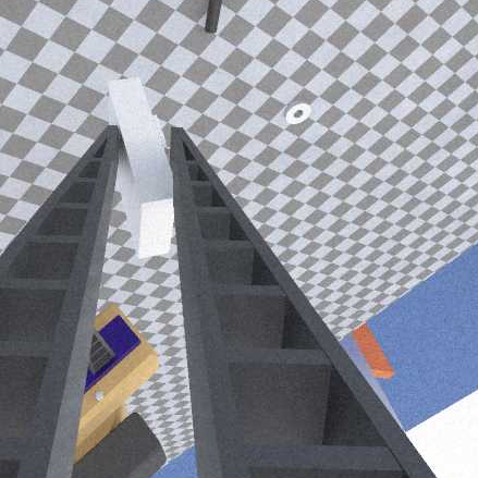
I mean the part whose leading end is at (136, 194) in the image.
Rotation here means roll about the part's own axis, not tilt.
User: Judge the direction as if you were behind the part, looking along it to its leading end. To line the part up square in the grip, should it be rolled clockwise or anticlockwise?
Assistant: clockwise
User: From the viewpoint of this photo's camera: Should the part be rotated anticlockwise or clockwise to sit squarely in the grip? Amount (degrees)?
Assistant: 15° clockwise
